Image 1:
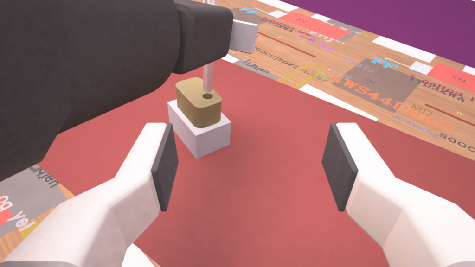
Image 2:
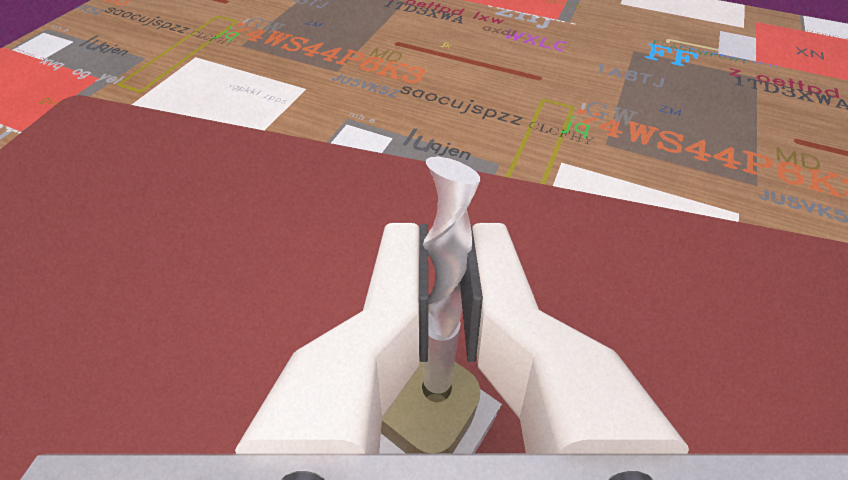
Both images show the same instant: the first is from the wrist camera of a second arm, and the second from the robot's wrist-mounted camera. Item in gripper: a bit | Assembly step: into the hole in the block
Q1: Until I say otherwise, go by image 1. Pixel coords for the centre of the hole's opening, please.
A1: (207, 96)
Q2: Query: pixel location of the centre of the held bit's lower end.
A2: (207, 90)
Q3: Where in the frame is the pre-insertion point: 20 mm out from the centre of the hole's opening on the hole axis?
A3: (207, 78)
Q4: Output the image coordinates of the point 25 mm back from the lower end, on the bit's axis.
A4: (208, 66)
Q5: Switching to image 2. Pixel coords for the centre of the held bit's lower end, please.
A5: (437, 380)
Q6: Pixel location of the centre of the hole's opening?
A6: (436, 387)
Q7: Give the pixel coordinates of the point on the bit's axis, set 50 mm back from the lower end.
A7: (442, 305)
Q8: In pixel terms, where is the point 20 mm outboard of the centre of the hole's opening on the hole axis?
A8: (438, 365)
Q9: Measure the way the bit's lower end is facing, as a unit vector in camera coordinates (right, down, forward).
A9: [0.00, 0.60, 0.80]
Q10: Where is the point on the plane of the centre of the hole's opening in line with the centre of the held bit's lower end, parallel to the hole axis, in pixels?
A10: (437, 387)
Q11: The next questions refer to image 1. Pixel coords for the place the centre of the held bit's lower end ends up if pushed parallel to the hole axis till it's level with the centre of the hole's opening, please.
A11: (207, 96)
